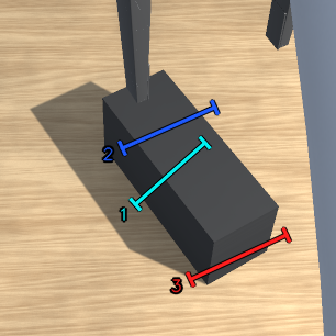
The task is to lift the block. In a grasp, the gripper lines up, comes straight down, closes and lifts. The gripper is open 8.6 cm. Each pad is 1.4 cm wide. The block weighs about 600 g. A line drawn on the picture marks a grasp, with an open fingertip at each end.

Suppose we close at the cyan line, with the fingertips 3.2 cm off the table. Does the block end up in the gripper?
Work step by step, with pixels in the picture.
Open fingertips: [135, 204] and [204, 142]
Way in: clear.
The fingers overlap it by 3.6 cm from their tips.
Width at the pads: 6.3 cm
Once gripped, the pads press on it about 10° from head-on.
Weight: about 600 g
Center of mass: [184, 174], 1.1 cm horizontally from the middle of where it's gripped
The pads can hold that.
Answer: Yes.
